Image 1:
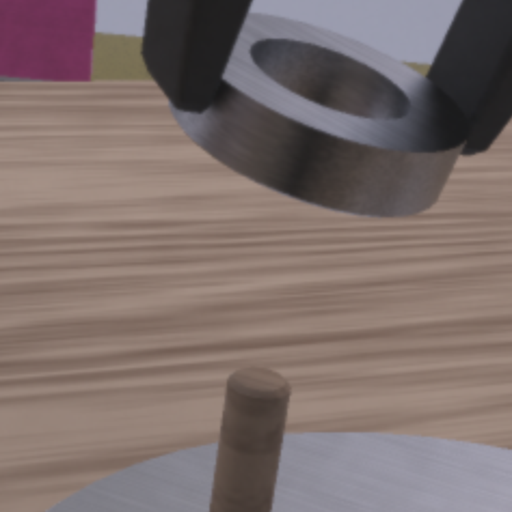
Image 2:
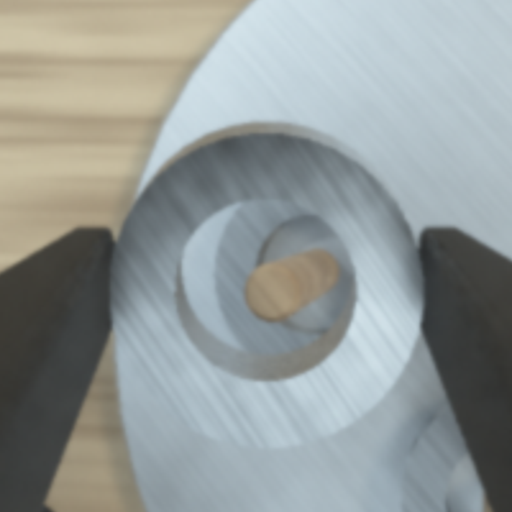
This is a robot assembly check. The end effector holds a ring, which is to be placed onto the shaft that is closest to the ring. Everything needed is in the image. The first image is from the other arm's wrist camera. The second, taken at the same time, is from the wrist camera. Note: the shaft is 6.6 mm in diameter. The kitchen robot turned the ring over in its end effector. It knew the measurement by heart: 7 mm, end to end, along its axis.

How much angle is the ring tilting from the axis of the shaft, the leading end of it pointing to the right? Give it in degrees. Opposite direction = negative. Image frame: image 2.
-8

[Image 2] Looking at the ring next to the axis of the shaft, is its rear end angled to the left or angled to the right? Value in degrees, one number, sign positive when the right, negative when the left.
8

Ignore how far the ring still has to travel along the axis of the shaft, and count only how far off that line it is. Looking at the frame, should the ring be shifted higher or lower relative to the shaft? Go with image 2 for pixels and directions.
Lower

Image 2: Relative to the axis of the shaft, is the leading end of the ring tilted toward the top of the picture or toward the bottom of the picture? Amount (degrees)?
12° up

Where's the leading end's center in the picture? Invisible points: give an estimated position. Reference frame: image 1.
(303, 142)

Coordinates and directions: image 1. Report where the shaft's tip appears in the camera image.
(260, 378)

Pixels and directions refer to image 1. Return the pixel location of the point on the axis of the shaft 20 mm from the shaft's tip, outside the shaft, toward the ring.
(287, 193)

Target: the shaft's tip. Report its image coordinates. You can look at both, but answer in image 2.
(271, 293)

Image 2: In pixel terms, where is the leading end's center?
(267, 268)

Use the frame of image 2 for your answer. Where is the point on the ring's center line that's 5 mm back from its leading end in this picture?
(266, 283)

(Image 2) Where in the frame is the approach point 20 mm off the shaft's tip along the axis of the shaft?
(239, 308)

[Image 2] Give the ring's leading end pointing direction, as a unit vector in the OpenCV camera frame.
[0.02, 0.00, 1.00]

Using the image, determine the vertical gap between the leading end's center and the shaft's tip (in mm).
23.8

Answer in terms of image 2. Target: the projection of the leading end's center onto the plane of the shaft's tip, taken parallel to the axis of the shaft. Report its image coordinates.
(301, 256)

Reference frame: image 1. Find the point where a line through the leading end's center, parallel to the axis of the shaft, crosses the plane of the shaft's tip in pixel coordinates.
(270, 358)

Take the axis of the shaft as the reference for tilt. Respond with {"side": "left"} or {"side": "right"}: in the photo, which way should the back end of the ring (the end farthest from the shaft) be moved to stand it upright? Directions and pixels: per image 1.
{"side": "left"}
